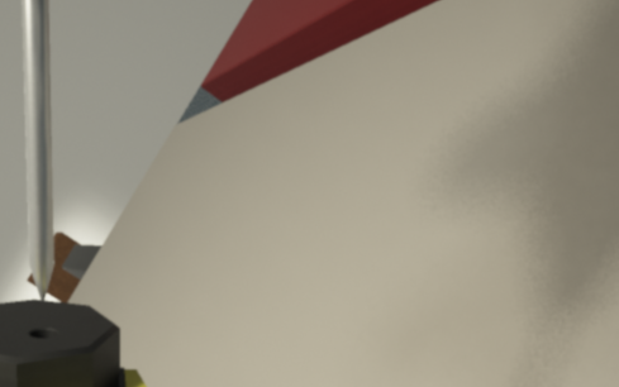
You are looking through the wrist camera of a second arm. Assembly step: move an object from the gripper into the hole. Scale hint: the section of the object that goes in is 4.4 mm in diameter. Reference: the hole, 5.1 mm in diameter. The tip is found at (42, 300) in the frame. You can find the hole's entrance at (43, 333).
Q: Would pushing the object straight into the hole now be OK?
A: Yes. It's lined up and straight, so slide it straight in.
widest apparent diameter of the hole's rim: 28 px
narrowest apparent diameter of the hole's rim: 9 px
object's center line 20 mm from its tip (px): (39, 188)
